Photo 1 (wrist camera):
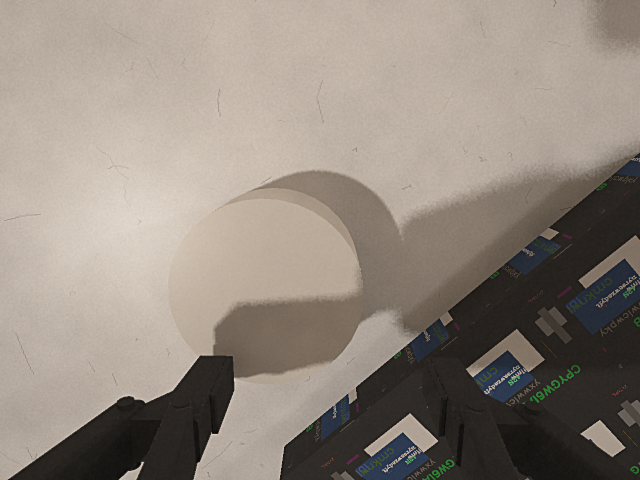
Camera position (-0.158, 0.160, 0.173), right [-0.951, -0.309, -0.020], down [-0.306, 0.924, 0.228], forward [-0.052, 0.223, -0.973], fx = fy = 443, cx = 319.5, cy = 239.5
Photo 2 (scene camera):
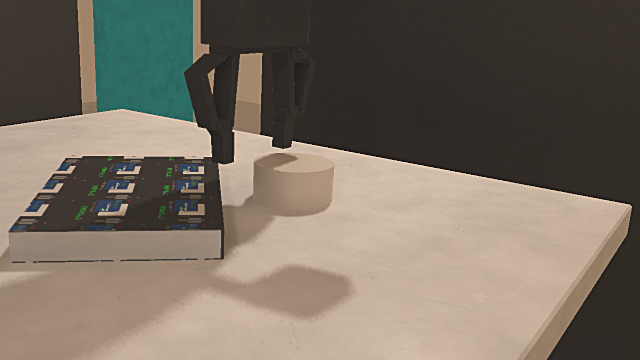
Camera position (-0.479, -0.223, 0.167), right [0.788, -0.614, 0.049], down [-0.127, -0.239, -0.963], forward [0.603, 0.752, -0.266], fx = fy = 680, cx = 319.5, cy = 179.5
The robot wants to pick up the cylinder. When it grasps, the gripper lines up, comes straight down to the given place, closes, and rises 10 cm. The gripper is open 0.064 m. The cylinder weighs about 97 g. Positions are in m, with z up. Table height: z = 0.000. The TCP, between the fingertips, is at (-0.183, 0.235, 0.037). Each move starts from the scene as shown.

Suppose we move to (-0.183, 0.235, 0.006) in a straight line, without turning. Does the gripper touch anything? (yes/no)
yes

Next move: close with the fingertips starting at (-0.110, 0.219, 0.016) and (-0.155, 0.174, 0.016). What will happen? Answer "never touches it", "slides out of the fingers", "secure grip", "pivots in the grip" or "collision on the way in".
slides out of the fingers

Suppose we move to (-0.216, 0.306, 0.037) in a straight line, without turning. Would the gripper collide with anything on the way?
No

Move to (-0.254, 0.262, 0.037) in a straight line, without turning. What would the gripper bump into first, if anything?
Nothing
